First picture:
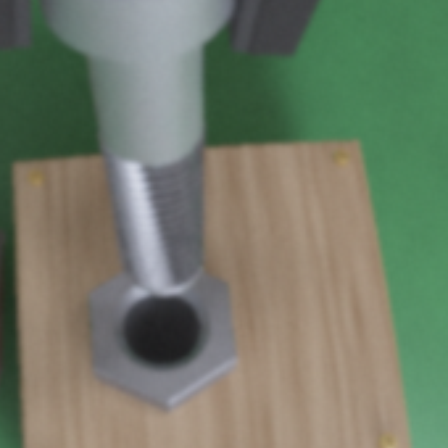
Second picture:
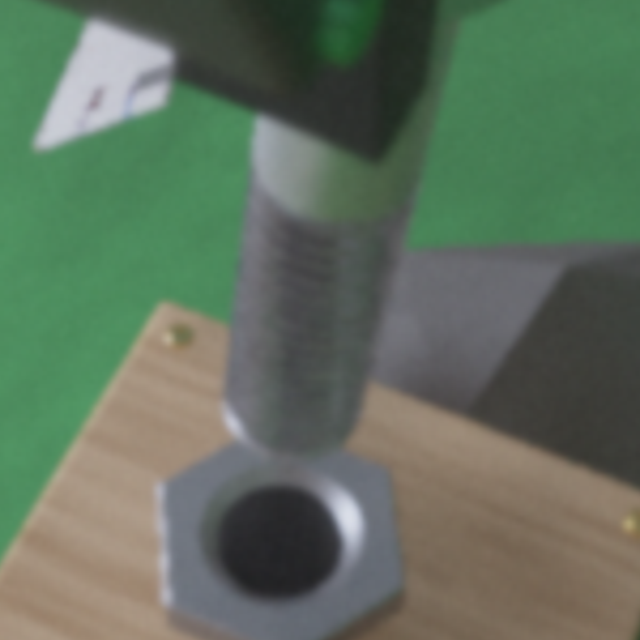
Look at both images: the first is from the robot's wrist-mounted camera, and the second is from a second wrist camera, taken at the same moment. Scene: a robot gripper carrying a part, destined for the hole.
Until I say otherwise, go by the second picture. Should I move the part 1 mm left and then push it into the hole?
Not yet. Tilt the part's tail end 5 degrees left, pivoting on its tip. Then make that move, and slide it straight in.
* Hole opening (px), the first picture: (161, 324)
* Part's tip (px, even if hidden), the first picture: (162, 259)
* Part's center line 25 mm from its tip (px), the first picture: (156, 186)
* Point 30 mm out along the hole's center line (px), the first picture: (162, 267)
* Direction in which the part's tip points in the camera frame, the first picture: [0.14, 0.34, 0.93]
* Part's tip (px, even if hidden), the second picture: (291, 406)
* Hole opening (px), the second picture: (280, 533)
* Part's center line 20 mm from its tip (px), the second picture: (311, 302)
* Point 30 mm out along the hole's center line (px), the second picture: (284, 410)
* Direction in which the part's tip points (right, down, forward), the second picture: [-0.09, 0.42, 0.90]
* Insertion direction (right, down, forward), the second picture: [-0.01, 0.42, 0.91]
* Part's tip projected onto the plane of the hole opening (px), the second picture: (286, 536)
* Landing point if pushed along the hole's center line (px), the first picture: (161, 320)
